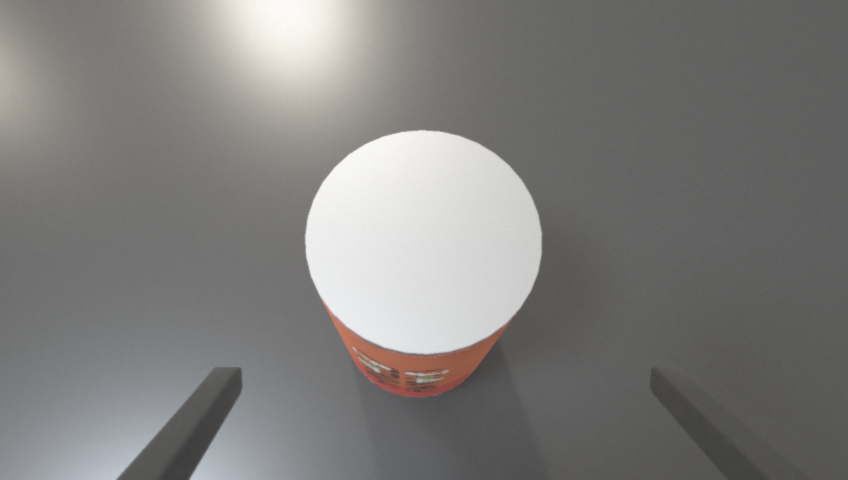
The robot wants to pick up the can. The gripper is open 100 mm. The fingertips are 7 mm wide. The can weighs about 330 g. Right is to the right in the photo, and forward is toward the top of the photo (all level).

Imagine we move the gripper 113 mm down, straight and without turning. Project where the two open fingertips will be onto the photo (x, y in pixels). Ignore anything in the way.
(309, 412) and (551, 412)

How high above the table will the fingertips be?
18 mm

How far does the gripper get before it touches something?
All the way
